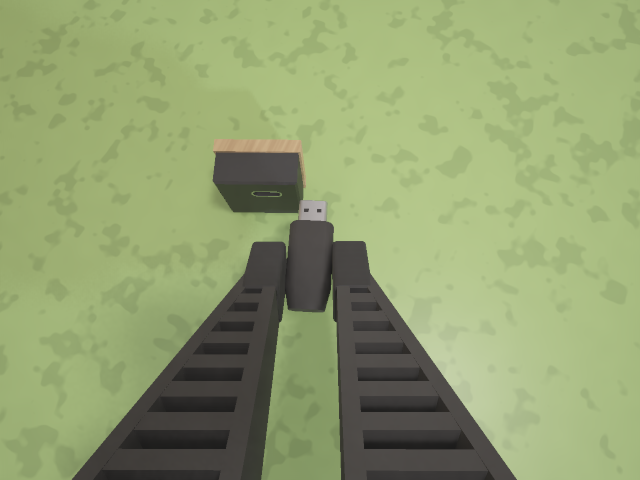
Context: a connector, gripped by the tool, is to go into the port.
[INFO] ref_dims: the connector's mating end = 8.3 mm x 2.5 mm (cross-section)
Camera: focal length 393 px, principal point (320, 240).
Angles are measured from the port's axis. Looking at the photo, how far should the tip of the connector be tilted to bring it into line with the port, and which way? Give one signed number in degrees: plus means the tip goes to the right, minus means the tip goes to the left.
-2°
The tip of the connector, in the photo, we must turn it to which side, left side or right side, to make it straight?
left
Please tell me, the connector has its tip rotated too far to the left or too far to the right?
Too far to the right.
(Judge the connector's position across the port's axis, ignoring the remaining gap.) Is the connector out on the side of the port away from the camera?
No
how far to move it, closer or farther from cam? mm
farther, 13.2 mm
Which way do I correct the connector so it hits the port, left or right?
left
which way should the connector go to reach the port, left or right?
left
